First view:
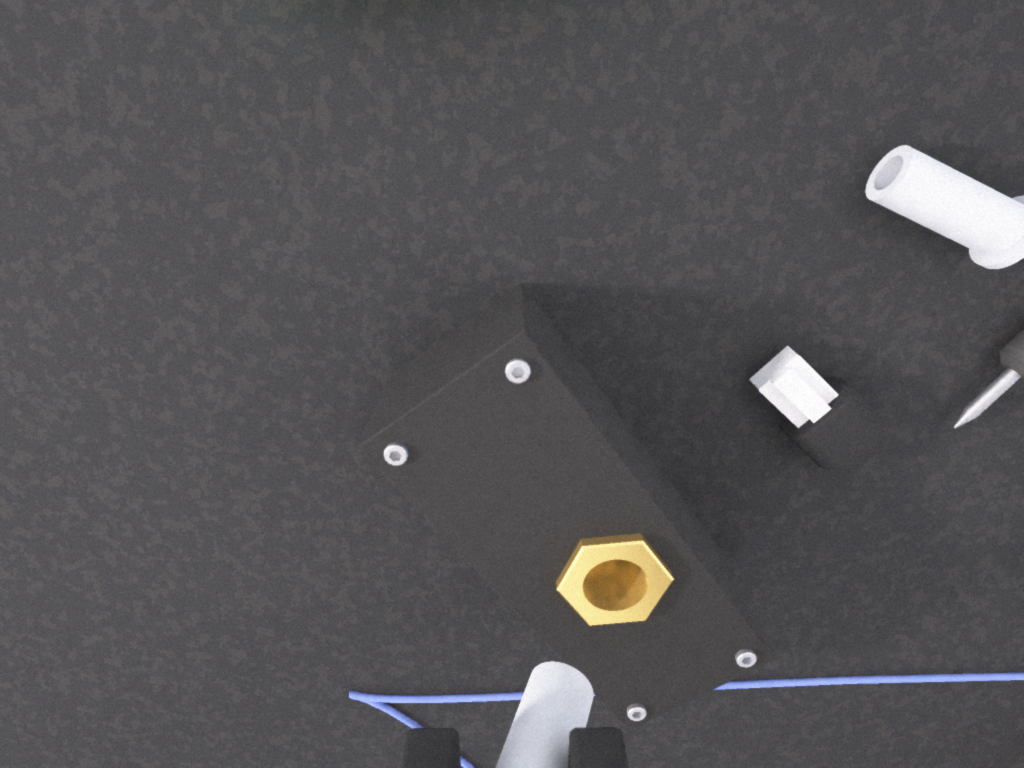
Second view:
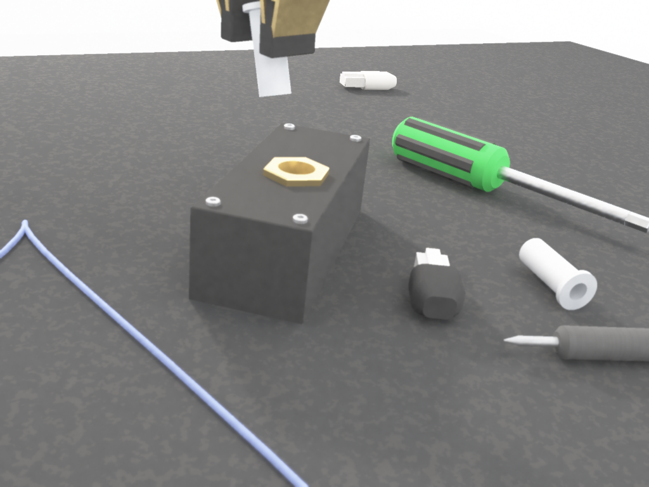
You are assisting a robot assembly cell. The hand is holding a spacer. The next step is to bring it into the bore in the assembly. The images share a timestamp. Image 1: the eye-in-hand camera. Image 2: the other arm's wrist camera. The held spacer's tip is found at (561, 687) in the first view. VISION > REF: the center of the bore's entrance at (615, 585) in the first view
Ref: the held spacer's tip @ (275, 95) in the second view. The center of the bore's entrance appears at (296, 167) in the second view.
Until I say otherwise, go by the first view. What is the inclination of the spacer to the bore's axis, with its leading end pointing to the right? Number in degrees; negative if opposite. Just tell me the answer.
+19
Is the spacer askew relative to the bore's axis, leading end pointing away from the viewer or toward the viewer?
away
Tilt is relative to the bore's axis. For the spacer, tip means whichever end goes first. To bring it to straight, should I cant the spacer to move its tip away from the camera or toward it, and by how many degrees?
Tip toward the camera, 4°
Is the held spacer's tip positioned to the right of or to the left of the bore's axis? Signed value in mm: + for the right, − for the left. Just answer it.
-13.3
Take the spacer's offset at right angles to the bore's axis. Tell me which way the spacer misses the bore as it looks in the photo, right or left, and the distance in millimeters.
Left, 13.3 millimeters
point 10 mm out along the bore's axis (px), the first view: (623, 621)
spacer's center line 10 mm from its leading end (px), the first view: (546, 735)
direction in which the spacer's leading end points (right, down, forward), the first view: [0.32, -0.37, 0.87]
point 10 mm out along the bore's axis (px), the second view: (299, 141)
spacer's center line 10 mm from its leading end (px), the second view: (272, 66)
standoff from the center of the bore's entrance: 23.6 mm
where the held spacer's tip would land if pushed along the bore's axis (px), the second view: (271, 156)
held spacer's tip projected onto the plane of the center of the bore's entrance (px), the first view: (553, 593)
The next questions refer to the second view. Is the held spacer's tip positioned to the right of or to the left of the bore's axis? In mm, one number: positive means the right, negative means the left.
-9.8
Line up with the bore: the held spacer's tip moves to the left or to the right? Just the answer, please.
right
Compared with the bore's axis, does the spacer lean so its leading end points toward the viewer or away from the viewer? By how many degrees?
toward, 15°
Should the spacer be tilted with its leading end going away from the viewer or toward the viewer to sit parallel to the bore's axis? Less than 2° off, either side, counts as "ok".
away
